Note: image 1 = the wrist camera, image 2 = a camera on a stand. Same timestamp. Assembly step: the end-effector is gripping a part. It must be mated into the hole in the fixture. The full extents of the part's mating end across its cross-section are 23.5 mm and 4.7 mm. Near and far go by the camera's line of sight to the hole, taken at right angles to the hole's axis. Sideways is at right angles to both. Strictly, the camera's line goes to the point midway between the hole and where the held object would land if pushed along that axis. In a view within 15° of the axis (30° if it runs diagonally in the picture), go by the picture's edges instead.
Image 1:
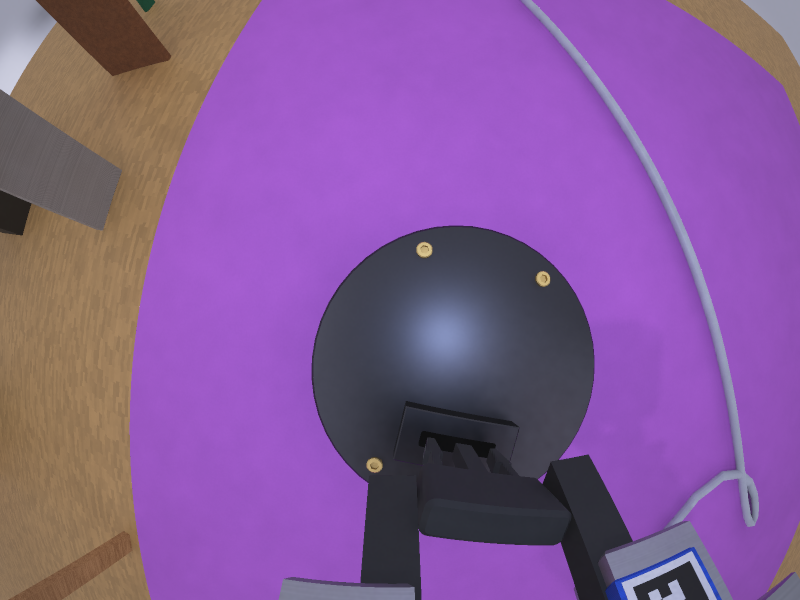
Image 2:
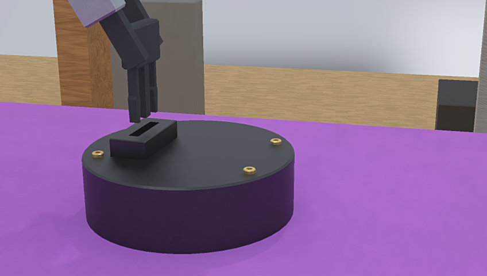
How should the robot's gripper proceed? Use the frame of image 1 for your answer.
It's lined up and straight, so push it straight in.
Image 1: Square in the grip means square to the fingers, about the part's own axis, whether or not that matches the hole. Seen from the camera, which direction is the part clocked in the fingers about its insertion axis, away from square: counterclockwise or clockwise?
clockwise
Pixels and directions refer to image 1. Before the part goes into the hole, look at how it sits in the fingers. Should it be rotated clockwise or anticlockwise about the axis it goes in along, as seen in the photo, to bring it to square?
It should be rotated anticlockwise.
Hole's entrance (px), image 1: (457, 445)
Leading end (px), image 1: (461, 451)
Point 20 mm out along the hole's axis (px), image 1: (469, 468)
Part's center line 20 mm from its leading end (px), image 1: (474, 477)
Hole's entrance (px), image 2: (144, 128)
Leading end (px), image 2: (144, 116)
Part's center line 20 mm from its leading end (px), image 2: (142, 75)
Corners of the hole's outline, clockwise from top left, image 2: (128, 135), (150, 121), (159, 122), (138, 136)
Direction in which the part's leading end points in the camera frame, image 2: [0.00, 0.95, 0.31]
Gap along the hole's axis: 6.0 mm
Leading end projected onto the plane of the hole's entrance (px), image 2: (144, 128)
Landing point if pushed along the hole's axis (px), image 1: (458, 445)
